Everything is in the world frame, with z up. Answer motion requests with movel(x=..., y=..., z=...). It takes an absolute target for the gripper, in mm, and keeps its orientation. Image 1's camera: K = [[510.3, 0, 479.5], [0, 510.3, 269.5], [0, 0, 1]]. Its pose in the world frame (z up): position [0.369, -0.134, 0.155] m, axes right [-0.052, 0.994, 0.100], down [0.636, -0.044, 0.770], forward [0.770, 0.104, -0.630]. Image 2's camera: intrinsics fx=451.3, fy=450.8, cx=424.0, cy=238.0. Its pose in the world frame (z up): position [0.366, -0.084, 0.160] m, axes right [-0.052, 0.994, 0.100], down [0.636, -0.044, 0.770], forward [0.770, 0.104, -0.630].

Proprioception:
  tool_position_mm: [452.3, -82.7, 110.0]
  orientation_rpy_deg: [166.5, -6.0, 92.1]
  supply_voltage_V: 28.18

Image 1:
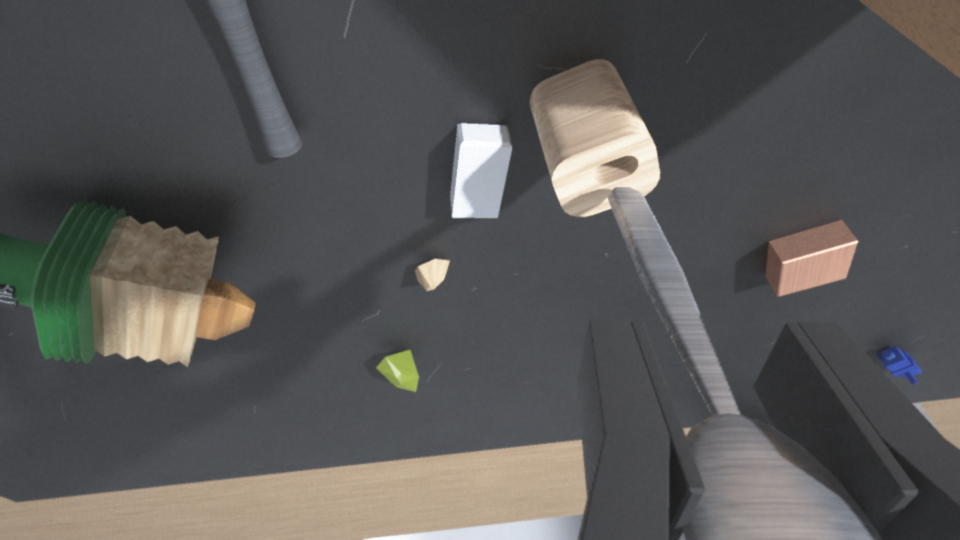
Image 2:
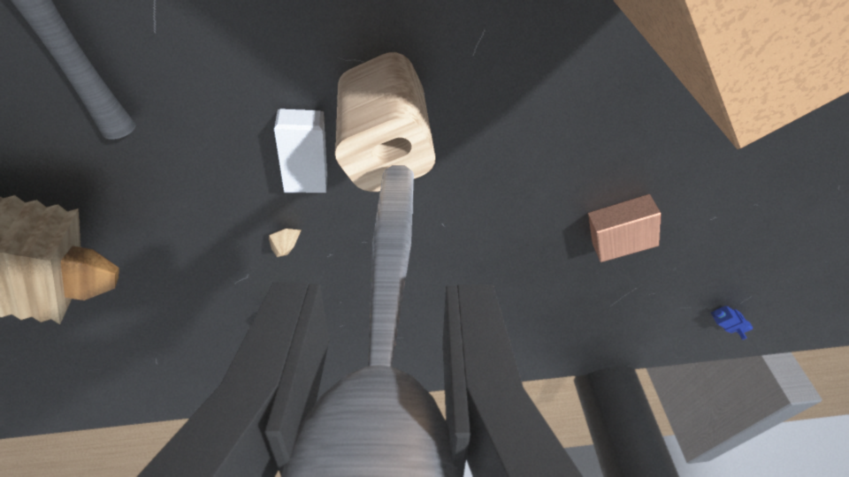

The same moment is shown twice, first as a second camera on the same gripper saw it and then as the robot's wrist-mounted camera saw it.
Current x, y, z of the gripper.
[452.3, -82.7, 110.0]
